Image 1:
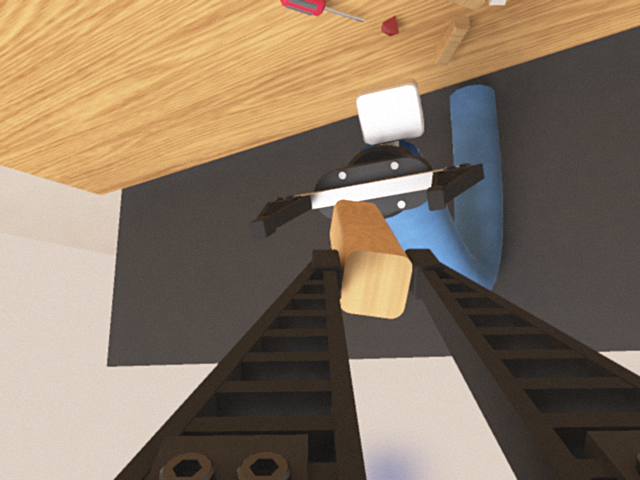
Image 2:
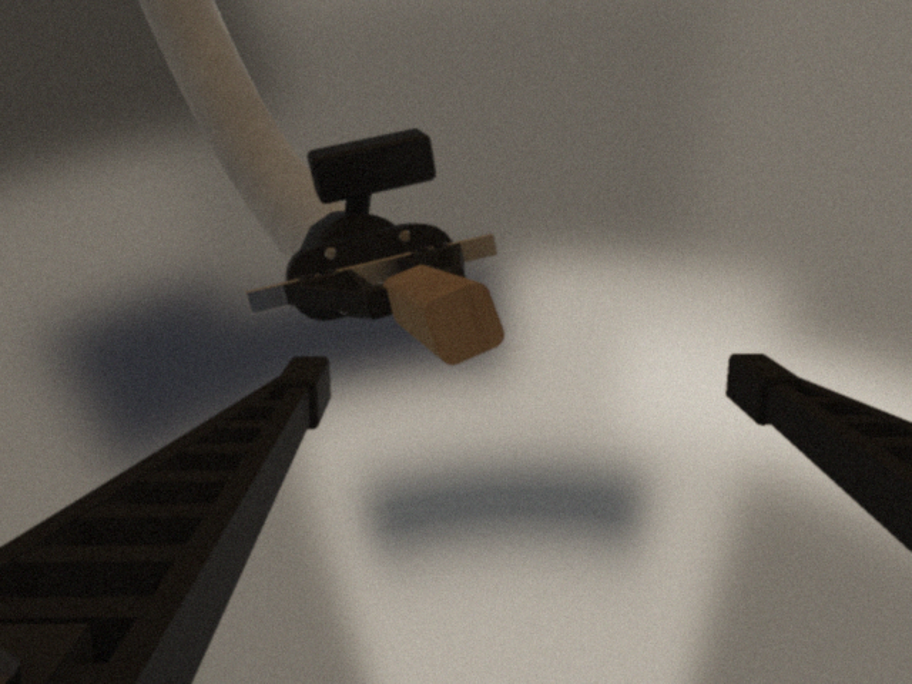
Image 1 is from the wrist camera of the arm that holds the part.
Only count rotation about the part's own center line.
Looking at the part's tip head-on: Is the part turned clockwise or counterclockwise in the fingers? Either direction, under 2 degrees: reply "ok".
Counterclockwise
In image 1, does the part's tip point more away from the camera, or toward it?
Away
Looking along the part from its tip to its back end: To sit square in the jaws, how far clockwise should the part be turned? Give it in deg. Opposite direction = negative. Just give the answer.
9
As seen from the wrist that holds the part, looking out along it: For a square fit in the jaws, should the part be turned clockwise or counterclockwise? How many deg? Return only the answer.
9 degrees counterclockwise
